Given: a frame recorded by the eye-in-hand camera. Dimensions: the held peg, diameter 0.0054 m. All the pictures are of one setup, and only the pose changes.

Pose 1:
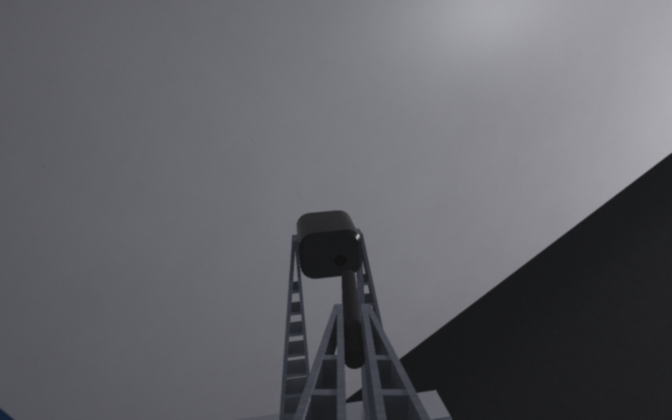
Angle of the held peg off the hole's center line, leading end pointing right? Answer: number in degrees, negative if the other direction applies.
6

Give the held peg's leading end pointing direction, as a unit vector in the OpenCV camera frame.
[0.02, -0.22, 0.97]

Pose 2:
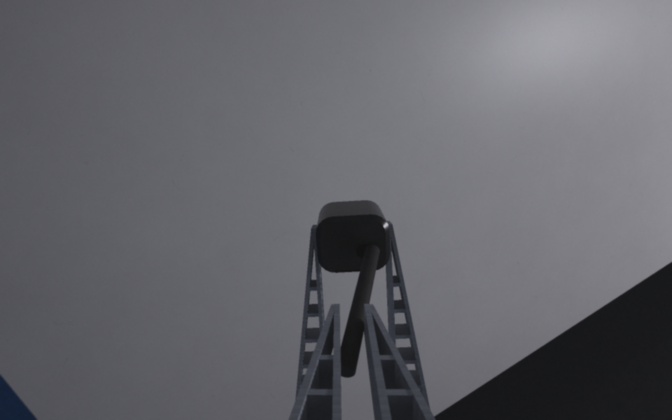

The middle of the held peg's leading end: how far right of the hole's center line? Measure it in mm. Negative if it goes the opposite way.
3.4

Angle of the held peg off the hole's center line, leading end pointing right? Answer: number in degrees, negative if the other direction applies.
16

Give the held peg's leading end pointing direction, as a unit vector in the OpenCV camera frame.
[0.23, -0.50, 0.84]

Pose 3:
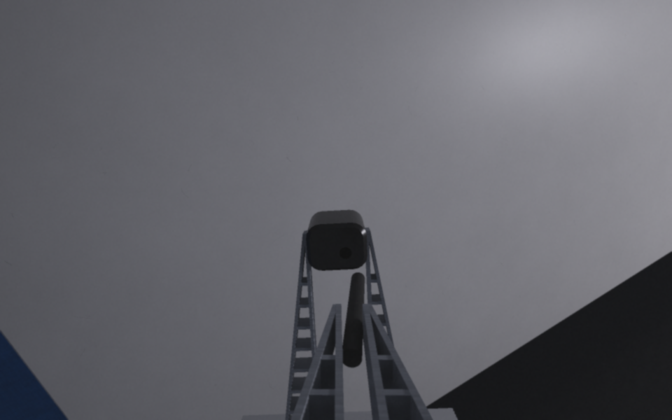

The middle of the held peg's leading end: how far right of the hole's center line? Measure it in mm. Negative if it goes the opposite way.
4.3

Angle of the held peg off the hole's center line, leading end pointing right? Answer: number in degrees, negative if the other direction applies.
5

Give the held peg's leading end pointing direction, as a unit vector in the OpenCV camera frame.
[0.11, -0.19, 0.98]

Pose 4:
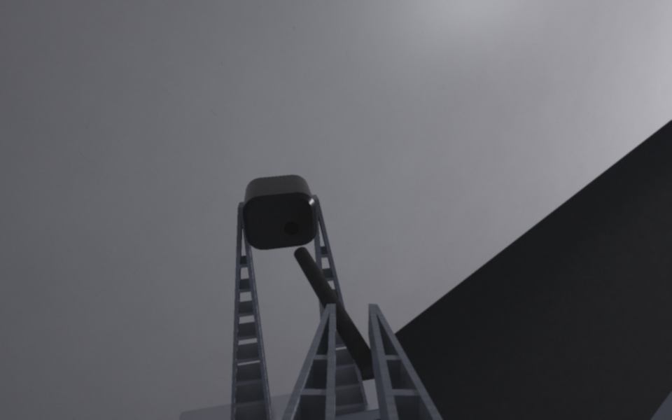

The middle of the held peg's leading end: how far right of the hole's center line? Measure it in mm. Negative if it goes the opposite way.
1.6

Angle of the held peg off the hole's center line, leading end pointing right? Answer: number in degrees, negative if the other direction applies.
-13

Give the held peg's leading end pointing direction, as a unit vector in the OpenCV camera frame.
[-0.41, -0.48, 0.78]

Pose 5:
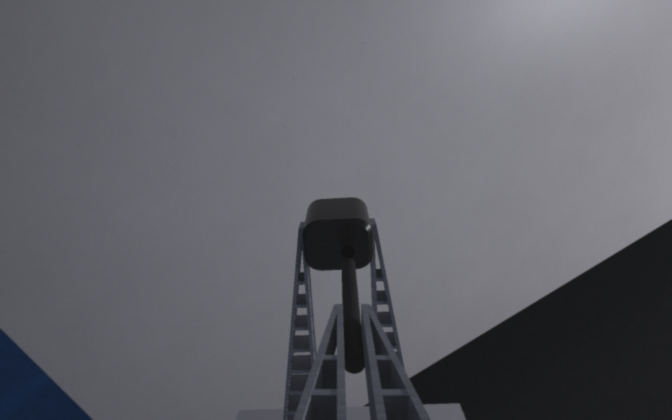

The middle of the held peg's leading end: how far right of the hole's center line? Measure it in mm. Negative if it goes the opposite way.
-0.1

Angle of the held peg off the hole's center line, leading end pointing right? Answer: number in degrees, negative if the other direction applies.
0

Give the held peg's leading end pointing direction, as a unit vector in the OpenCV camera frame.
[0.02, -0.34, 0.94]

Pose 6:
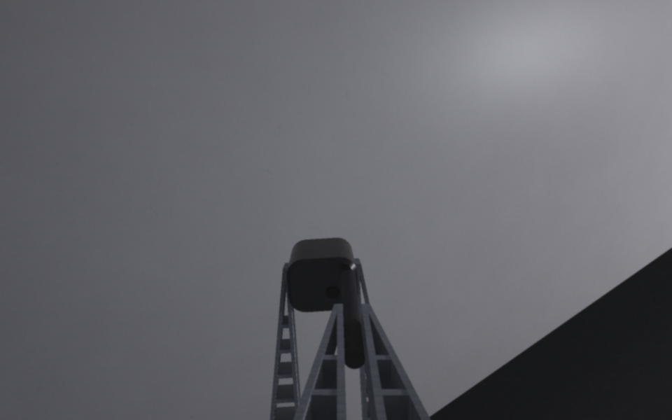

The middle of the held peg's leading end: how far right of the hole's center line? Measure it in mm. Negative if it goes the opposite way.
6.8

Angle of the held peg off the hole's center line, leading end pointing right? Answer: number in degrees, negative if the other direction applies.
2

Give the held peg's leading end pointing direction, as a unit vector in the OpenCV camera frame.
[0.02, -0.22, 0.97]

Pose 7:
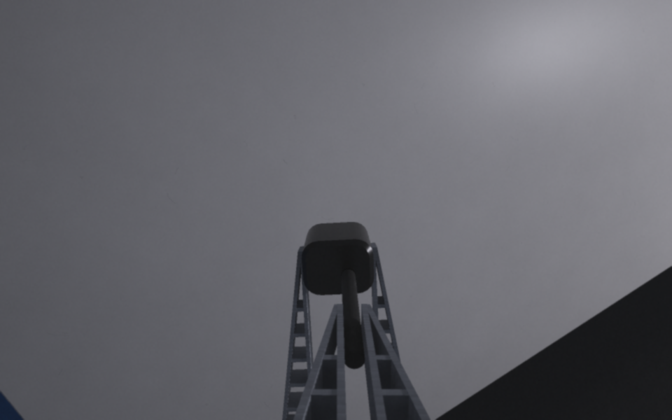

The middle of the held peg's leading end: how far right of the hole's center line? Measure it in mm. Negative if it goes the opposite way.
0.0

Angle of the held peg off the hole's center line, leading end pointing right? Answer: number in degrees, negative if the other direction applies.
0

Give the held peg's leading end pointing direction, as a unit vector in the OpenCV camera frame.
[0.02, -0.22, 0.97]

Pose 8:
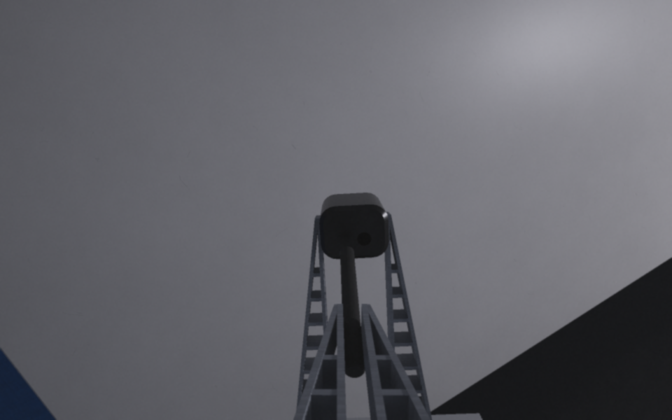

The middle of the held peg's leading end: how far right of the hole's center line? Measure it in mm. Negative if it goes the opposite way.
-7.5

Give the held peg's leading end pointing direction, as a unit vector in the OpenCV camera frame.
[0.00, -0.48, 0.88]
